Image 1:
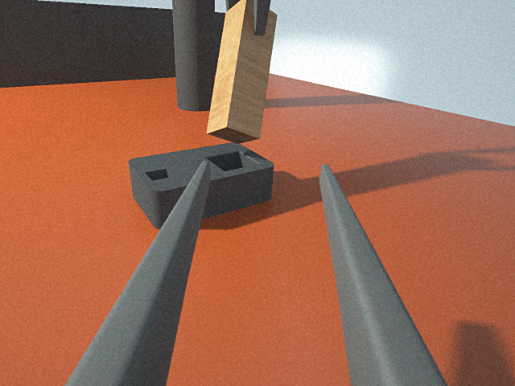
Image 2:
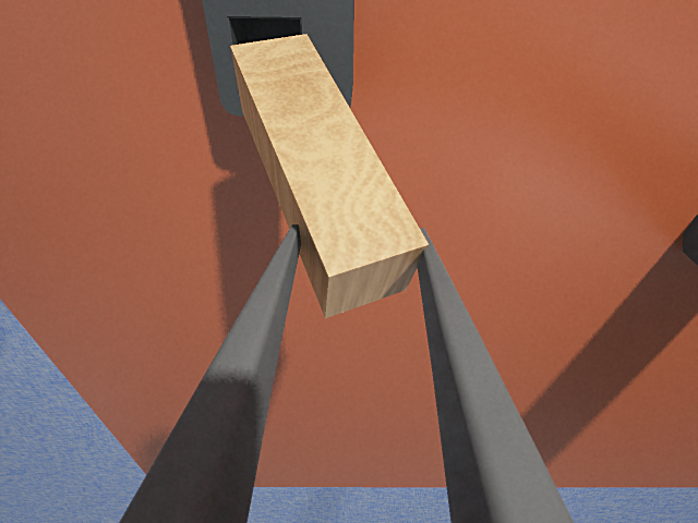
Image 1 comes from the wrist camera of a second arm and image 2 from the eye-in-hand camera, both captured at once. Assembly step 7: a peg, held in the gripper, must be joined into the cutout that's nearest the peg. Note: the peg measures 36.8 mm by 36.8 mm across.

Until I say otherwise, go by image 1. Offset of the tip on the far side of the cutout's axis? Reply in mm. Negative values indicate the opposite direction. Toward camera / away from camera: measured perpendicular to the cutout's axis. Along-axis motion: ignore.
7.2
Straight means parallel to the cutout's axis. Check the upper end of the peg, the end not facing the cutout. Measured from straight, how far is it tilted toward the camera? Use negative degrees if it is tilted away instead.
-34°
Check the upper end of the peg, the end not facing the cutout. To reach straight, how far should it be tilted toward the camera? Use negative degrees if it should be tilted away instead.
34°
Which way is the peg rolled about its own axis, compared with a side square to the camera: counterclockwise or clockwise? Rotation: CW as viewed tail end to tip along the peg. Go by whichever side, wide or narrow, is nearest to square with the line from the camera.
Counterclockwise
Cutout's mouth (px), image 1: (232, 160)
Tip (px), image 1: (232, 136)
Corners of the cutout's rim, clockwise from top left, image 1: (206, 157), (239, 151), (259, 163), (224, 170)
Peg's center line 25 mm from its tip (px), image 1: (236, 110)
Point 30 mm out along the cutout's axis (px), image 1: (233, 129)
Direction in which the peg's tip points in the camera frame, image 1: [-0.14, 0.98, -0.13]
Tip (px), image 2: (272, 75)
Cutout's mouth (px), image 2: (268, 58)
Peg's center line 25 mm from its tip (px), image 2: (288, 107)
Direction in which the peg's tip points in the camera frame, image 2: [-0.38, -0.82, 0.43]
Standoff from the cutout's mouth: 21.5 mm
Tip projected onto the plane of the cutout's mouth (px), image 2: (280, 66)
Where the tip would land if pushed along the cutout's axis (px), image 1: (232, 157)
